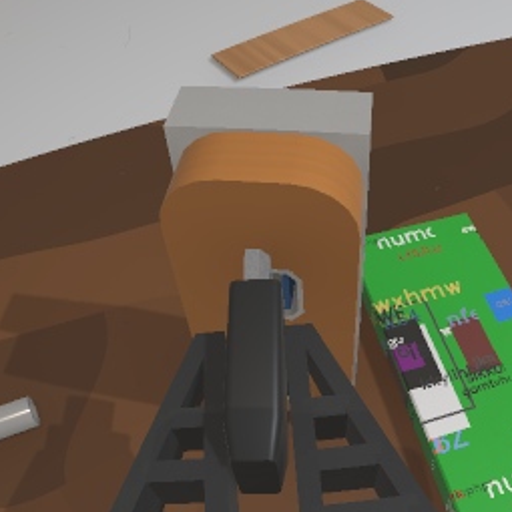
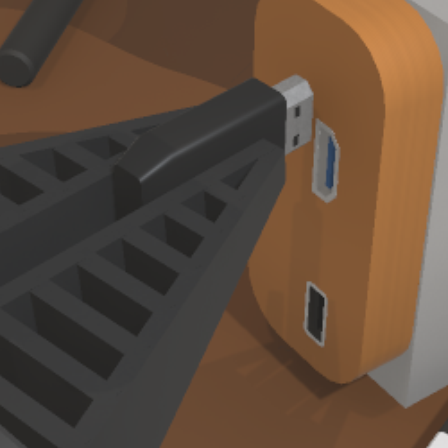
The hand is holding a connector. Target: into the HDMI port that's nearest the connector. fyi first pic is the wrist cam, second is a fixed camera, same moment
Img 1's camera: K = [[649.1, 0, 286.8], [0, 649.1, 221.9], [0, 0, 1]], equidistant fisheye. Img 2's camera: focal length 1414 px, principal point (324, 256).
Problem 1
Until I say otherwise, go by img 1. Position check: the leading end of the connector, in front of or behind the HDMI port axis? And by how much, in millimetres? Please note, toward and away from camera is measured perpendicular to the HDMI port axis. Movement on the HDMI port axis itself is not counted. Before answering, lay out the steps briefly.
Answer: Img 1: tip at (260, 272), HDMI port at (285, 295)
Img 2: tip at (304, 111), HDMI port at (326, 164)
Let g be the gap along the axis, d the offset away from img 1's camera, and s the offset to the right in img 1
s ≈ -5.8 mm
In img 1 it looks -3.6 mm out along the axis: 0.8 g + 0.59 d + 0.02 s = -3.6
In img 2 it looks -10.2 mm across the axis (down is positive): 0.59 d + 0.81 s = -10.2
Solving: g = 2.5 mm, d = -9.3 mm
Answer: 9.3 mm in front
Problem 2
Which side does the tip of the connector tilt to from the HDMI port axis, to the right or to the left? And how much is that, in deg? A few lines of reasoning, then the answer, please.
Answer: Tip at (260, 272)
30 mm back along its center line: (257, 415)
If it were straight, that would be at (231, 413)
The difference has a component of 26.6 px to the right
At about 6.16 px/mm, that's 26.6 / 6.16 = 4.3 mm
Its back end leans asin(4.3 / 30) = 8° that way, so its tip points to the left
Answer: 8° left
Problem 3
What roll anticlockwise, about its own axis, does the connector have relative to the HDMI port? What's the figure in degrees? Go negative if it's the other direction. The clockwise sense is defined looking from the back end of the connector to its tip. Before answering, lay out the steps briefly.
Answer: Across its tip, its midline runs from (248, 272) to (272, 271)
Matched to the HDMI port, that would run from (248, 272) to (272, 271)
So it's rolled about 0°
Answer: 0
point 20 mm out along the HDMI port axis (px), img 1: (271, 381)
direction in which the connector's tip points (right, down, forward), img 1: [-0.01, -0.73, 0.69]
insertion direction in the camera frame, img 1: [0.13, -0.72, 0.68]
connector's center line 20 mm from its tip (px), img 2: (223, 156)
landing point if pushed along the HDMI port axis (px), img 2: (315, 107)
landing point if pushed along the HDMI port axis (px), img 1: (262, 261)
